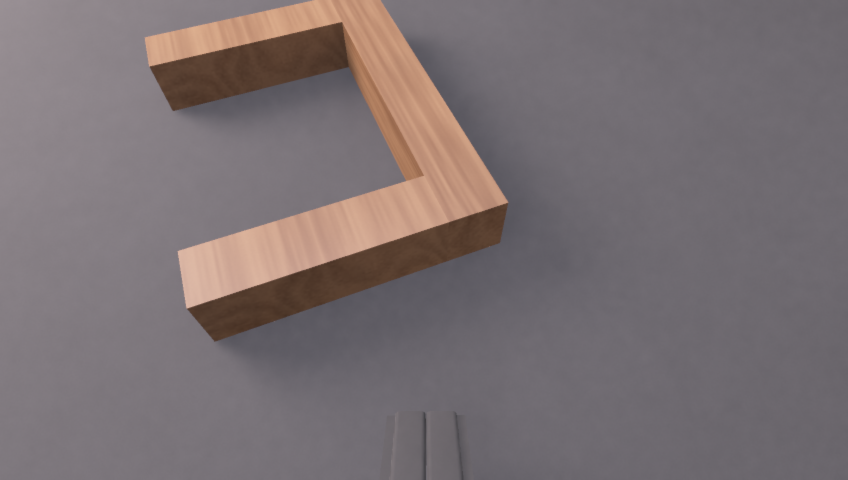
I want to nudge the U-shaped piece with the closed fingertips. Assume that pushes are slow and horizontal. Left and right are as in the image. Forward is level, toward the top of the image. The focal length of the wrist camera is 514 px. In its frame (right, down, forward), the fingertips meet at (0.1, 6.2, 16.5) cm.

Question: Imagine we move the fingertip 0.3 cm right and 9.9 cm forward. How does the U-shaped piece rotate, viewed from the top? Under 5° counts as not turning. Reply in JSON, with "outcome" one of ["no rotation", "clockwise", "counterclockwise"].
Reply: {"outcome": "counterclockwise"}

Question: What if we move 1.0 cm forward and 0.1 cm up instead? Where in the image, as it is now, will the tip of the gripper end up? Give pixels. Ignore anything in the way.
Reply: (426, 402)

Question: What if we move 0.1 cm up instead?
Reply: (426, 433)
